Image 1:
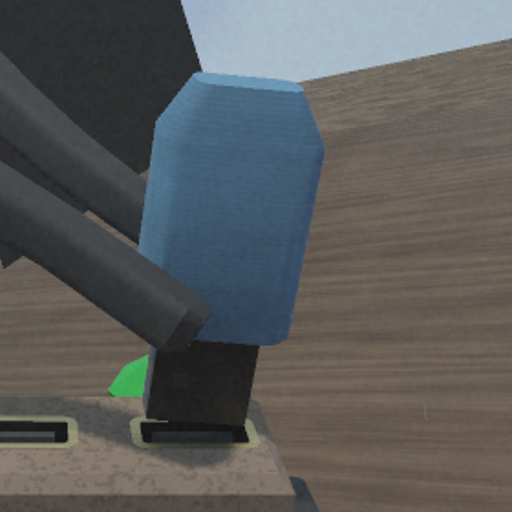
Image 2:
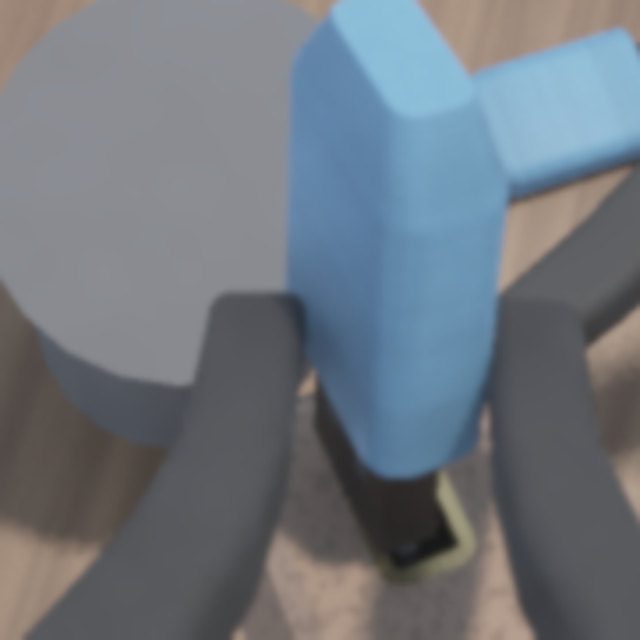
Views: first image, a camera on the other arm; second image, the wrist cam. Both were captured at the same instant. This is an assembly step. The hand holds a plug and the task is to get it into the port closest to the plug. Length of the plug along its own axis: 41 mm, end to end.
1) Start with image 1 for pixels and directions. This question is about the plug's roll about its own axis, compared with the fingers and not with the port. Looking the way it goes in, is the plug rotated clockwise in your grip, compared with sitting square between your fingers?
No
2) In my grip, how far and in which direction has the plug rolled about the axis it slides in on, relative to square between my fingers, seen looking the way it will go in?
26° counterclockwise
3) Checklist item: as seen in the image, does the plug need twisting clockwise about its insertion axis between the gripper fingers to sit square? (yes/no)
Yes
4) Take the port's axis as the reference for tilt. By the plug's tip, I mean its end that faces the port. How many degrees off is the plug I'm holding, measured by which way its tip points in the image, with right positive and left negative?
-6°
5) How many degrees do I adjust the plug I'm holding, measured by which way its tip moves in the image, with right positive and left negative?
6°
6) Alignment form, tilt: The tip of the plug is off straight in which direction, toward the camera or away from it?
The tip is off straight by 2° away from the camera.
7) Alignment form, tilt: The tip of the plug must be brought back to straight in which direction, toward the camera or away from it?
The tip must be brought back 2° toward the camera.
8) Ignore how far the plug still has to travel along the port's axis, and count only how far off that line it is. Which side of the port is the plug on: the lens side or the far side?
the far side
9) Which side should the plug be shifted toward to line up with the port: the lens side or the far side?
the lens side
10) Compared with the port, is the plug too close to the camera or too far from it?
Too far
